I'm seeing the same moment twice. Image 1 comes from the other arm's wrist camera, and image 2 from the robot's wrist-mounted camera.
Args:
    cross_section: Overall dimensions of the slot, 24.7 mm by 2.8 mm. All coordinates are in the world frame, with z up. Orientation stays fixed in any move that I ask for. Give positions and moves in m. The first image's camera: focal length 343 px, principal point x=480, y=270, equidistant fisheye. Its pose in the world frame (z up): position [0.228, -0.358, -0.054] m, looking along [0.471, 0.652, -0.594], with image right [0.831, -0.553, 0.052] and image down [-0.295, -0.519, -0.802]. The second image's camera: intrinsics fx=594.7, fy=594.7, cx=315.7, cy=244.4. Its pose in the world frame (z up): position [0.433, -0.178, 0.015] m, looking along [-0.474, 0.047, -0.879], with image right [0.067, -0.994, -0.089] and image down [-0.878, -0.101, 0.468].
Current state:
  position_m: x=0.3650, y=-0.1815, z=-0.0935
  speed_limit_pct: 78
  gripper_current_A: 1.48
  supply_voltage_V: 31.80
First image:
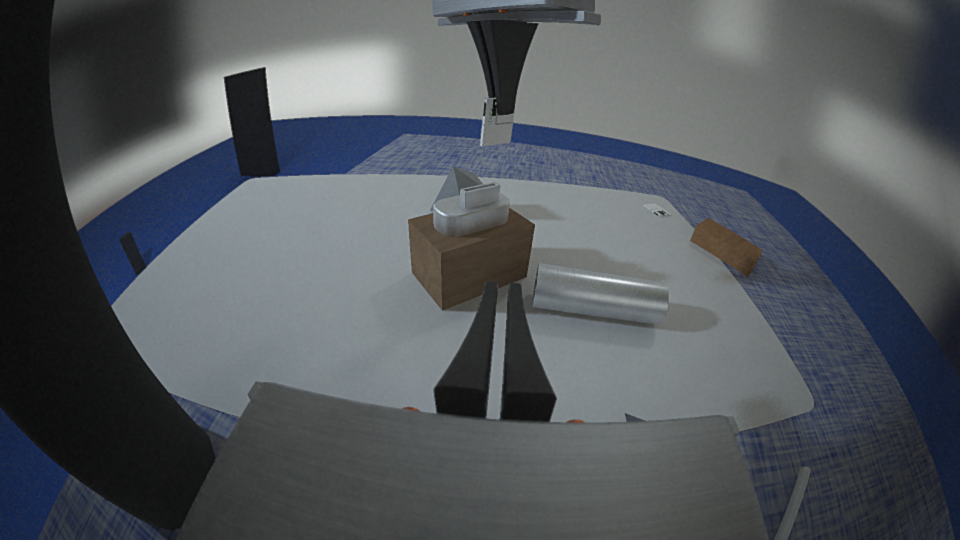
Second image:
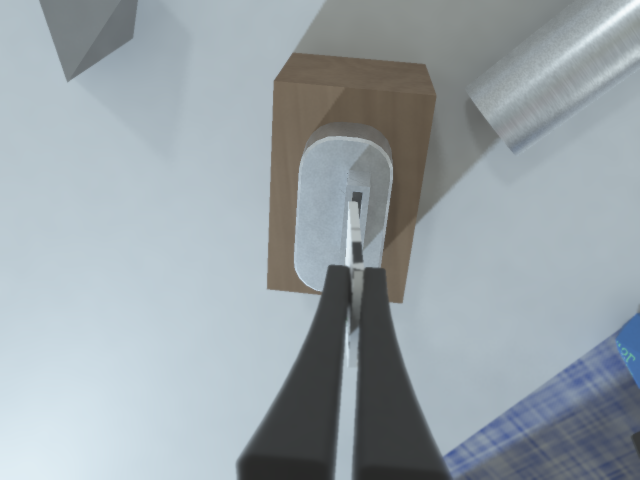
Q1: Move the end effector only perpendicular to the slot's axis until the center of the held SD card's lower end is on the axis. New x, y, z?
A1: x=0.3546, y=-0.1823, z=-0.0935
